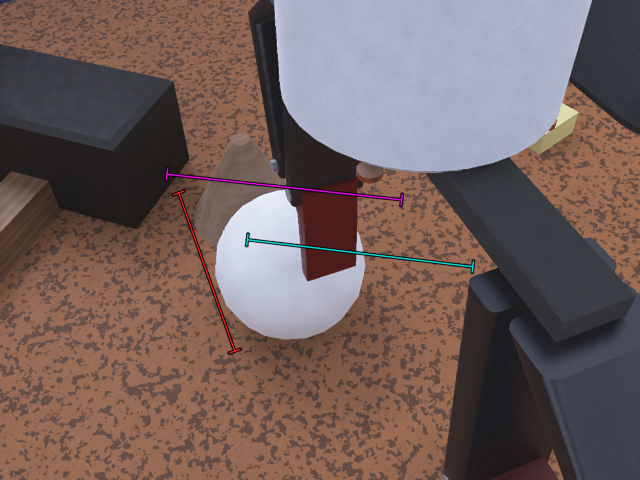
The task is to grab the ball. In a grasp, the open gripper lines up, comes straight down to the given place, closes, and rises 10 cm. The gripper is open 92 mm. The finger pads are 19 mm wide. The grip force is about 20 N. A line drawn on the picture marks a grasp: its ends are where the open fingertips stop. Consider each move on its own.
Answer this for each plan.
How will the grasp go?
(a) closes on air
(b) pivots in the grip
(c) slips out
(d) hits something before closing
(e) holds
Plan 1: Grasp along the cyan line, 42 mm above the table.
d
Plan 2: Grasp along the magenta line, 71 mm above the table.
a
